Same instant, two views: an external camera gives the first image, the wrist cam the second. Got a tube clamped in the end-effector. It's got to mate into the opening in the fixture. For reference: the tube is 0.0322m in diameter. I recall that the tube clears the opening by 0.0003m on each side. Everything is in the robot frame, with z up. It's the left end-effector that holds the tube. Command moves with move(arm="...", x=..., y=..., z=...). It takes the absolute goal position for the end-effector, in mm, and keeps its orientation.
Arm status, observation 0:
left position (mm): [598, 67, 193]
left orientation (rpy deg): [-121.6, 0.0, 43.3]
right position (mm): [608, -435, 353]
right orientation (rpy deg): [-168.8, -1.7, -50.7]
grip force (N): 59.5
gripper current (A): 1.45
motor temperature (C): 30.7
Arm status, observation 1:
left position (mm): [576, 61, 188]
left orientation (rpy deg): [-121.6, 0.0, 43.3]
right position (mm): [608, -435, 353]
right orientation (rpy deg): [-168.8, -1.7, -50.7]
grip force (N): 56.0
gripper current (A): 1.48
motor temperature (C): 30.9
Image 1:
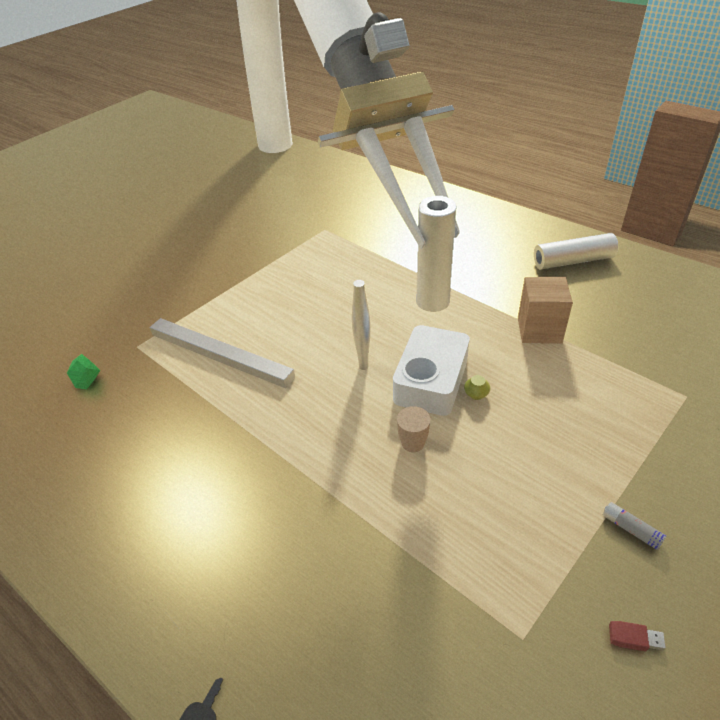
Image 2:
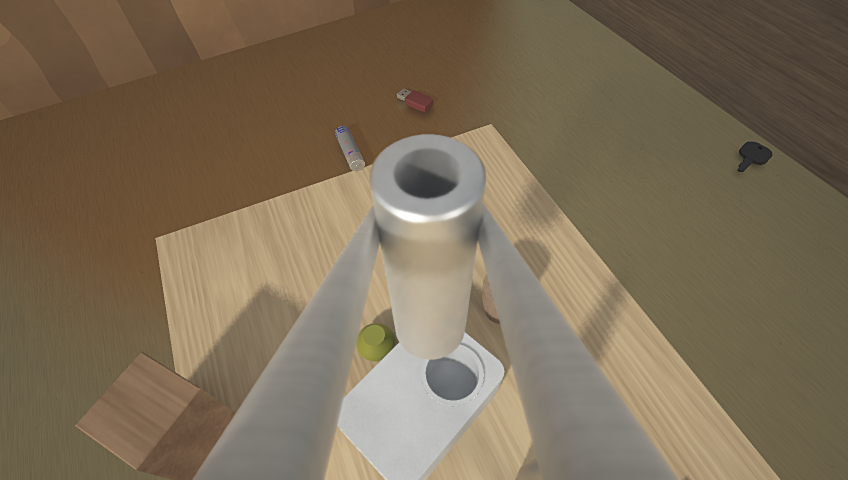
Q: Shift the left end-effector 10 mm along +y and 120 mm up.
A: move(arm="left", x=576, y=71, z=308)
